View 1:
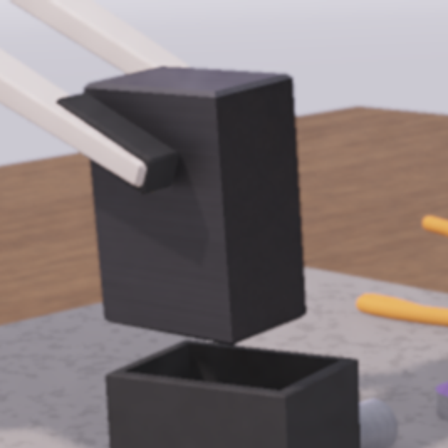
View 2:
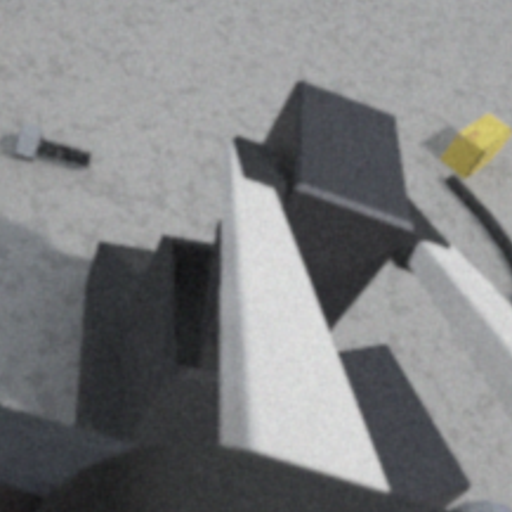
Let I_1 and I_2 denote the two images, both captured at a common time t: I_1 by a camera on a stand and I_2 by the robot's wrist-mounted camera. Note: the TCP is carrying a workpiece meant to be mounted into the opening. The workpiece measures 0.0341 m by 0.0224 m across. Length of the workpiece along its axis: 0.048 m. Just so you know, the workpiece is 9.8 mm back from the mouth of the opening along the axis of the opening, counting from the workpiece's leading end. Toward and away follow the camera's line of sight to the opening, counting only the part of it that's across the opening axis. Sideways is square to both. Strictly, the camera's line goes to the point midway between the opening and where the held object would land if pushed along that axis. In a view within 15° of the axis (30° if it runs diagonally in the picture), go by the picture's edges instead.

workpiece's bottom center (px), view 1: (204, 320)
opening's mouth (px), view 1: (232, 365)
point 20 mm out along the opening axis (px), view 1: (227, 267)
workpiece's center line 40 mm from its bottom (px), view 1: (190, 120)
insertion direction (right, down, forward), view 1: [0.05, 0.96, 0.28]
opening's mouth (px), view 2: (222, 306)
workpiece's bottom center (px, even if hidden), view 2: (252, 297)
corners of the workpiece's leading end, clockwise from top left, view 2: (217, 233), (294, 260), (292, 369), (203, 339)
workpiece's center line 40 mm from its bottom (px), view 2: (332, 176)
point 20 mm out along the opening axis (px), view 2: (251, 254)
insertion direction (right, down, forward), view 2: [-0.27, 0.70, 0.66]
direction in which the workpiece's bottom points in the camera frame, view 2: [-0.32, 0.69, 0.65]
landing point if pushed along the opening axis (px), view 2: (238, 321)
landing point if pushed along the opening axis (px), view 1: (207, 368)
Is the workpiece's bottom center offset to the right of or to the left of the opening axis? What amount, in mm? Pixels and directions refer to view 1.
left, 5.0 mm
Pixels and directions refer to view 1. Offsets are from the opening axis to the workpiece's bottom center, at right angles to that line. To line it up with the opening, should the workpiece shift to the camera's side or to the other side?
the other side
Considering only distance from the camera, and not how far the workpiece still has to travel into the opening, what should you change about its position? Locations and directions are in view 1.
Move it farther from the camera
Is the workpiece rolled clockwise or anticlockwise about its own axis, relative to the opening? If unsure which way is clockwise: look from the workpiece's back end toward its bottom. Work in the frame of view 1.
clockwise
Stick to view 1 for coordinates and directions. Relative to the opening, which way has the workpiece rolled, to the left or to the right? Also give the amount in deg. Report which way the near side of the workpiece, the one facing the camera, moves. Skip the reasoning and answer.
left, 10°
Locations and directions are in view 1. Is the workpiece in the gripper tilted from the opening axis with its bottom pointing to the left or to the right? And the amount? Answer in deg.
right, 1°
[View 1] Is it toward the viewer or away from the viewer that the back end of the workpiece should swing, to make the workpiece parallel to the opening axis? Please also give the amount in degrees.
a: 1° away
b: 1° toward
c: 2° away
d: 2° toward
c
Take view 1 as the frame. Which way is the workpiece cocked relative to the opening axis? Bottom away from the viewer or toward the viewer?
away
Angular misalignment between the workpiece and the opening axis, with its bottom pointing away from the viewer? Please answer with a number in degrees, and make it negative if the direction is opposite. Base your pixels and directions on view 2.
-1
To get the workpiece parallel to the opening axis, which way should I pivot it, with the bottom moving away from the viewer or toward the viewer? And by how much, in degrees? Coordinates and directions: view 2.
away, 1°
